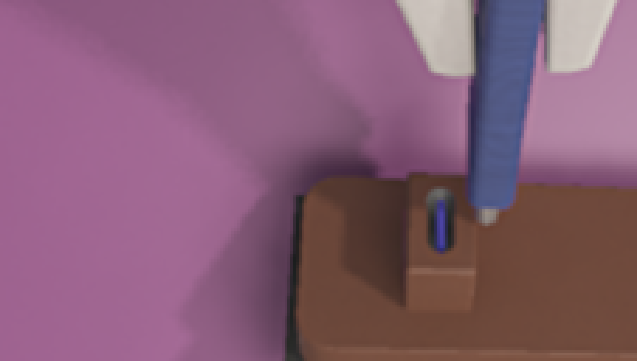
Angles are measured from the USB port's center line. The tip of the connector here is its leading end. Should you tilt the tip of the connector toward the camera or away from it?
toward

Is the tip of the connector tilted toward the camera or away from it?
away

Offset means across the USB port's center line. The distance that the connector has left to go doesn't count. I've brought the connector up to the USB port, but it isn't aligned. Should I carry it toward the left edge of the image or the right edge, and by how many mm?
The left edge, 5 mm

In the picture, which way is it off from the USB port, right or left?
right

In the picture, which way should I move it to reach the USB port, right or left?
left

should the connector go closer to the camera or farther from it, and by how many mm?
closer to the camera, 3 mm

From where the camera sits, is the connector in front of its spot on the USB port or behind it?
behind

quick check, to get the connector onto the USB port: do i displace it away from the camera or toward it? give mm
toward the camera, 3 mm
